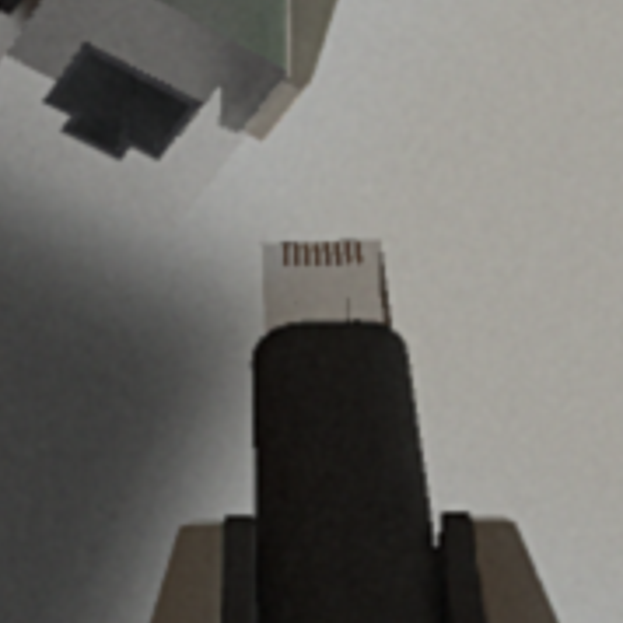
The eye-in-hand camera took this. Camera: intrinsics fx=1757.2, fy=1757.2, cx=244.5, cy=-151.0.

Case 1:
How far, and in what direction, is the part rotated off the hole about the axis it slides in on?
34 degrees counterclockwise
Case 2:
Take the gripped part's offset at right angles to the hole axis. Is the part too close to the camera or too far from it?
Too far
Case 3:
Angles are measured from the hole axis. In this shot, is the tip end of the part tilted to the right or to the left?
It's tilted to the left.
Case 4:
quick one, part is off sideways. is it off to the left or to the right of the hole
to the right
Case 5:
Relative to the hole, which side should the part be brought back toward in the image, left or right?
Left
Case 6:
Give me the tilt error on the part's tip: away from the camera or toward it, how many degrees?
Away from the camera, 4°
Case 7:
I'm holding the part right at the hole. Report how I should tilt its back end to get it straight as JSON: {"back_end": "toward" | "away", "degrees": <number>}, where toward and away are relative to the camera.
{"back_end": "away", "degrees": 4}
